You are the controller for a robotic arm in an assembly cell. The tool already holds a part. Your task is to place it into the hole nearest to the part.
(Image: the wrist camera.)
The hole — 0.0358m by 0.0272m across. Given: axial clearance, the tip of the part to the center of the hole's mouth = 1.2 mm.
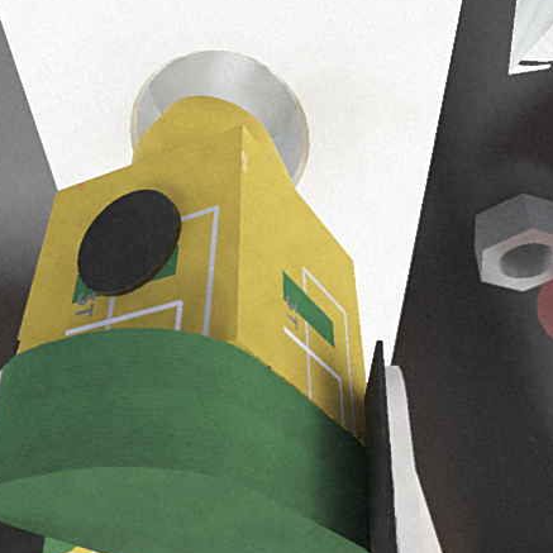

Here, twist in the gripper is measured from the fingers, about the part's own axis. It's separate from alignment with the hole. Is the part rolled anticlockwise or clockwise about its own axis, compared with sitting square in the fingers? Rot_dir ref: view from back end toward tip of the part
anticlockwise

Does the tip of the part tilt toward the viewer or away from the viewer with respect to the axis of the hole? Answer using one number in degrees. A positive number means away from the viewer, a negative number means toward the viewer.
-6

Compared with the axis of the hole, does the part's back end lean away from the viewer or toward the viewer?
away

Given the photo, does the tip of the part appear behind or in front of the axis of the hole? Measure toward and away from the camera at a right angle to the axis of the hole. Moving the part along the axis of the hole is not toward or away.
in front

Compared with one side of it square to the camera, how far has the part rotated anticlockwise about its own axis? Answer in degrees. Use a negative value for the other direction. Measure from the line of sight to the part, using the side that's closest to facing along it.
+33

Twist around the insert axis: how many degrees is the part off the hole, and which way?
27°, counterclockwise
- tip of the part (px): x=219, y=143
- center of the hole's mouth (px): x=220, y=145
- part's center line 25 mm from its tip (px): x=212, y=274
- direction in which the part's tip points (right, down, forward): [0.00, -0.86, 0.51]
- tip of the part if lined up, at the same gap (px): x=220, y=150
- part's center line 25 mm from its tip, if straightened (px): x=212, y=264
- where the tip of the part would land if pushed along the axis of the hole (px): x=220, y=138
